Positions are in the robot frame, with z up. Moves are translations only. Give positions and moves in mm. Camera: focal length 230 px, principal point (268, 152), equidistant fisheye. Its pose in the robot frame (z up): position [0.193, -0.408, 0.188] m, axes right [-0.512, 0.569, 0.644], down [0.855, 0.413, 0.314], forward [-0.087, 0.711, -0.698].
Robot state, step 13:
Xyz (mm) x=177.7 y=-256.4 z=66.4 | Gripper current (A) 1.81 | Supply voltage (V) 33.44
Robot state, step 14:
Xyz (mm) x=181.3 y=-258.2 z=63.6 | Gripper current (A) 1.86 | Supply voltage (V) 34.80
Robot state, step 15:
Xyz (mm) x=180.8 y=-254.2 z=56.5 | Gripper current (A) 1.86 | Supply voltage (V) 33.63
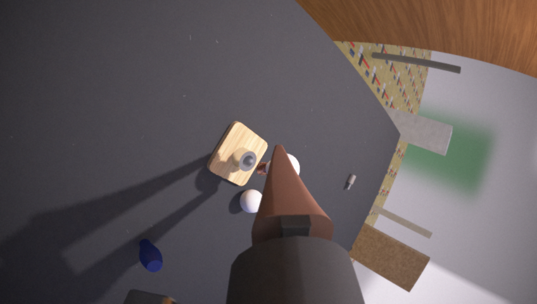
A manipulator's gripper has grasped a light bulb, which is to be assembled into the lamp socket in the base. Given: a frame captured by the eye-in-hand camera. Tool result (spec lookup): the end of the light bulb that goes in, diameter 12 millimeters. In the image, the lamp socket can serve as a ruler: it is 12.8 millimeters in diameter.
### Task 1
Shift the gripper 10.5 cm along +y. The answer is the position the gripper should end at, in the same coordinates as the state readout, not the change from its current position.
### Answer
x=180.8 y=-149.2 z=56.5
